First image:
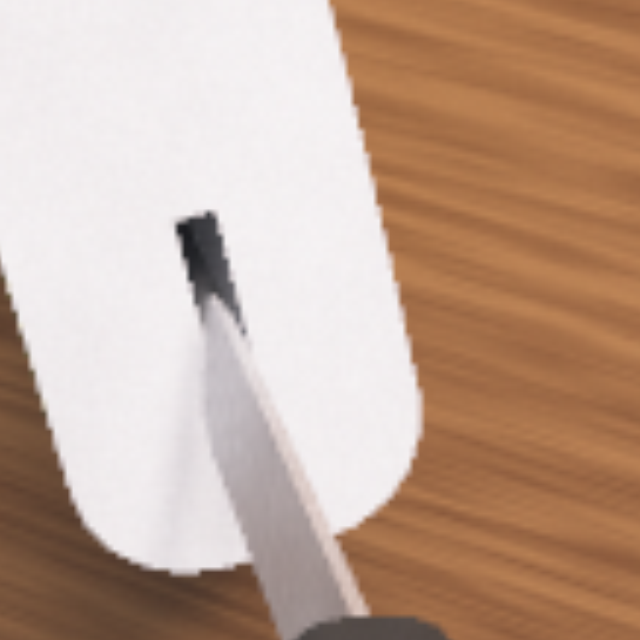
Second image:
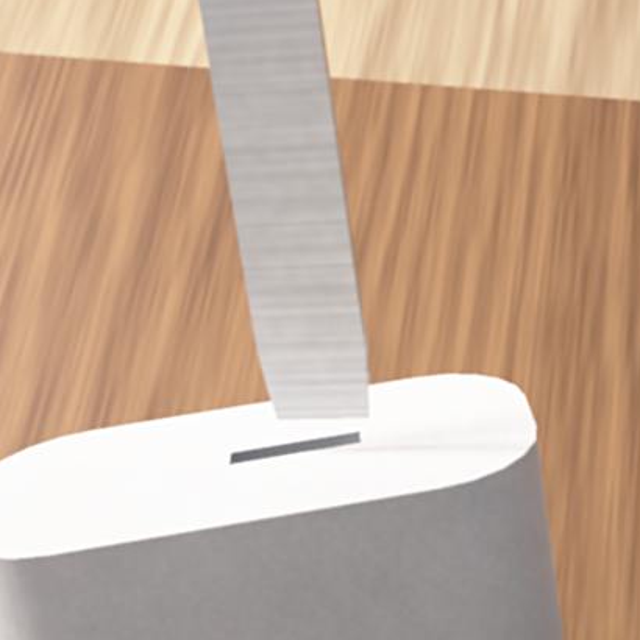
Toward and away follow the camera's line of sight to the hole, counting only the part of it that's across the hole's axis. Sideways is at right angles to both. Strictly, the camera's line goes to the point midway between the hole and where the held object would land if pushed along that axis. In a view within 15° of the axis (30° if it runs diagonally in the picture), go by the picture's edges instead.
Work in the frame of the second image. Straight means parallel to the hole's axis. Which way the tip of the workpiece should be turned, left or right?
It should be turned to the right.
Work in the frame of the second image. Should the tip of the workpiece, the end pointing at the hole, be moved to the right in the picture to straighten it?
Yes
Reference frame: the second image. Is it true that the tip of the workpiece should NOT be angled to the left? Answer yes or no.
yes
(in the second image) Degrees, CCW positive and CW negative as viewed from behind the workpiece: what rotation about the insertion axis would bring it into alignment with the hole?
18°
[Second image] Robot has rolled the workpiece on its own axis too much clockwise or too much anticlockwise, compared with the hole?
clockwise
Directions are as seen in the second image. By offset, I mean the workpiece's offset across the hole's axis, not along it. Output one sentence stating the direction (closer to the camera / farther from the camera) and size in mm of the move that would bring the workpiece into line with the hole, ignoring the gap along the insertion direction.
Move it 2.2 mm farther from the camera.
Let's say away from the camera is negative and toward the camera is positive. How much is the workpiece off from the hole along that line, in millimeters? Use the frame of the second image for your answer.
+2.2 mm
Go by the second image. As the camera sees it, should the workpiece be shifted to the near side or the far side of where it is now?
the far side
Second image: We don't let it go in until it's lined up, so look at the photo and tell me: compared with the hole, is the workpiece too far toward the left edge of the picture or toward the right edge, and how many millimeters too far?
Toward the right edge, 3.5 mm
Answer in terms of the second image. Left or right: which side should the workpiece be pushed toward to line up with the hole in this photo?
left
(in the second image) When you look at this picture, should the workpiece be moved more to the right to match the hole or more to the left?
left
